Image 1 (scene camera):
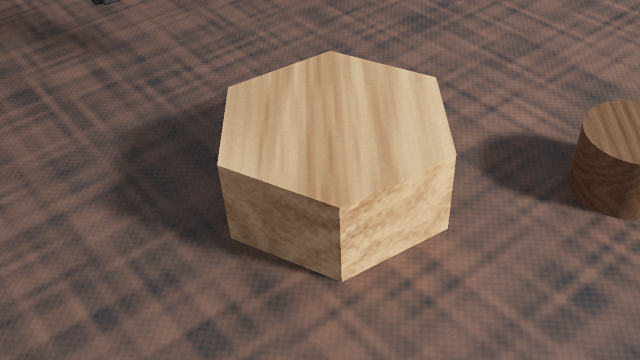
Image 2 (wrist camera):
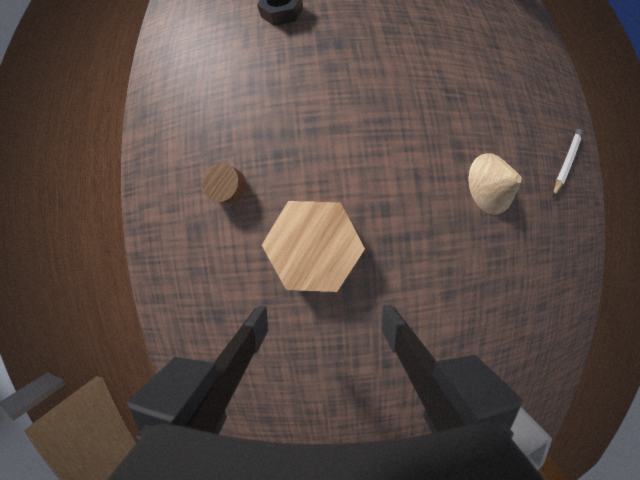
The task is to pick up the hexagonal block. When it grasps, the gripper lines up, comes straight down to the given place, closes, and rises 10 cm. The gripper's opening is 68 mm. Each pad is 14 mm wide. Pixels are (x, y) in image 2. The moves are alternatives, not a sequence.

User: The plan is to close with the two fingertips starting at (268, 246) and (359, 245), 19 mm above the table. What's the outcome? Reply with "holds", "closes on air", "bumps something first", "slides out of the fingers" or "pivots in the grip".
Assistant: bumps something first

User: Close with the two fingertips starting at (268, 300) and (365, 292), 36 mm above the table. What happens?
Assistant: The fingers miss it, and close on air.
